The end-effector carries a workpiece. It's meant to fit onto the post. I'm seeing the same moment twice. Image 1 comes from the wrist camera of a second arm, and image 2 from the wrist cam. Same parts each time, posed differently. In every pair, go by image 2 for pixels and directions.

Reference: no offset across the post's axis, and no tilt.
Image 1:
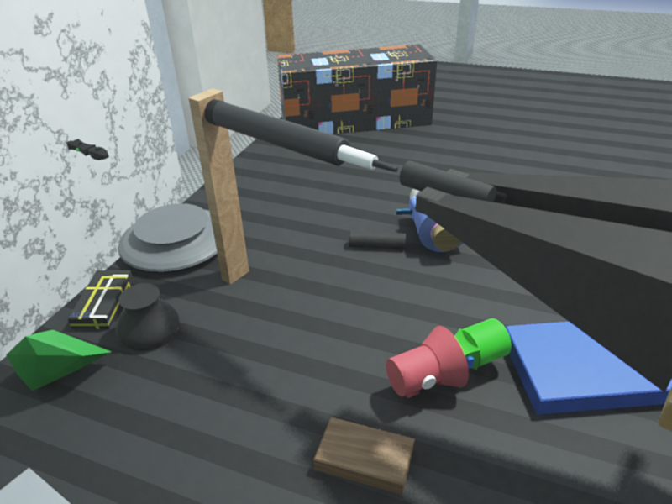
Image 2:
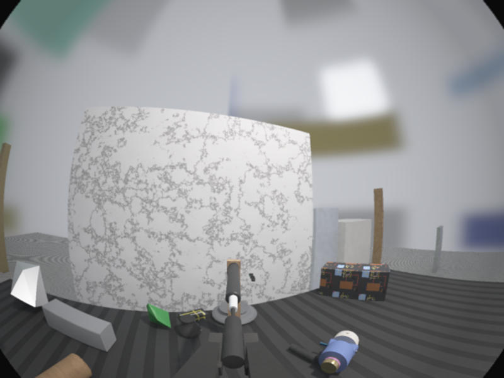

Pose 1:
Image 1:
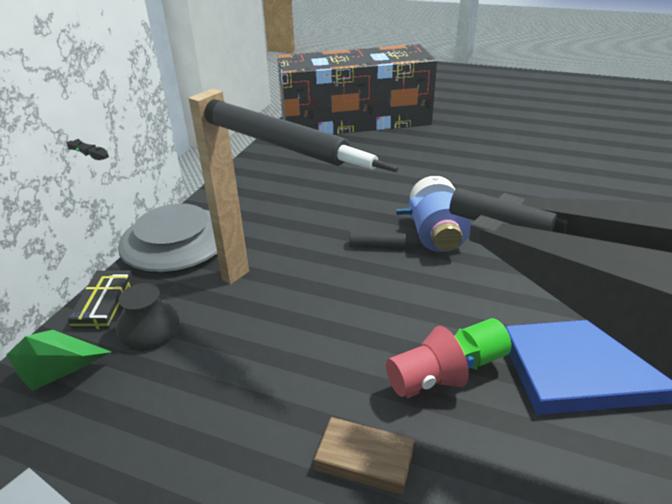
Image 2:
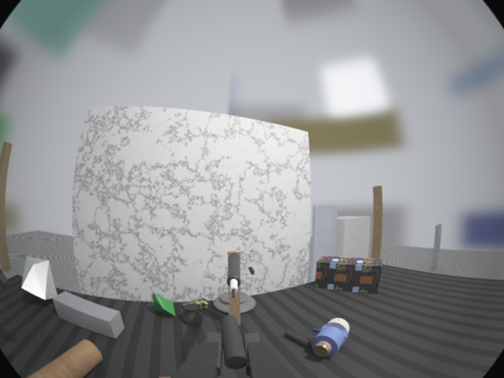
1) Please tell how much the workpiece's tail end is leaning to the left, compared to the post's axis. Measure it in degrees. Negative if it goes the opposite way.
-6

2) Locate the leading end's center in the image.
[228, 321]

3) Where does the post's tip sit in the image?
[233, 296]
